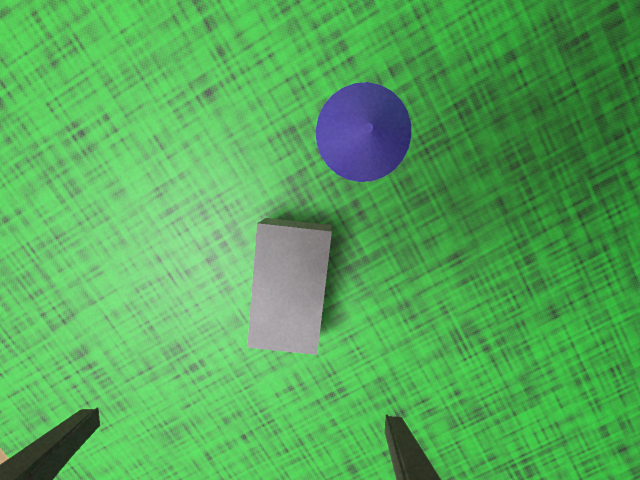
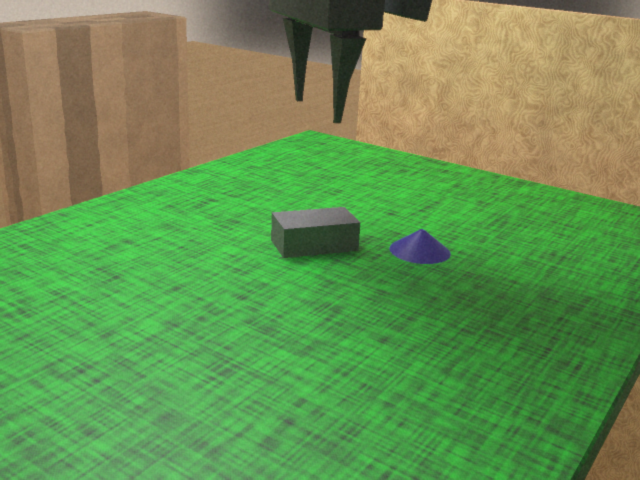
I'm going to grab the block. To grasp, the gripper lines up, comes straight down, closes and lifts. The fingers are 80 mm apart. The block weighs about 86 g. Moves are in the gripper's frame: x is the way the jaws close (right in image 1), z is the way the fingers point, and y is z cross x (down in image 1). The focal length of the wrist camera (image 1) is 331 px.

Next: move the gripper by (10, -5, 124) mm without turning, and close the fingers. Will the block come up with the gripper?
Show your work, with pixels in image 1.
Open fingertips: (241, 276) and (364, 279)
Their height above the table: 8 mm
Way in: clear.
The fingers overlap it by 21 mm from their tips.
Width at the pads: 42 mm
Once gripped, the pads press on it about 5° from head-on.
Weight: about 86 g
Center of mass: (290, 283), 2 mm horizontally from the middle of where it's gripped
The pads can hold that.
Answer: Yes

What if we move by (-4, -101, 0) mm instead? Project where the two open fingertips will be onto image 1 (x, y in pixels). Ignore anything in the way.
(40, 19) and (391, 28)

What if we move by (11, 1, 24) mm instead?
(175, 372) and (401, 377)

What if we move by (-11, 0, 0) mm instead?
(62, 415) and (347, 422)
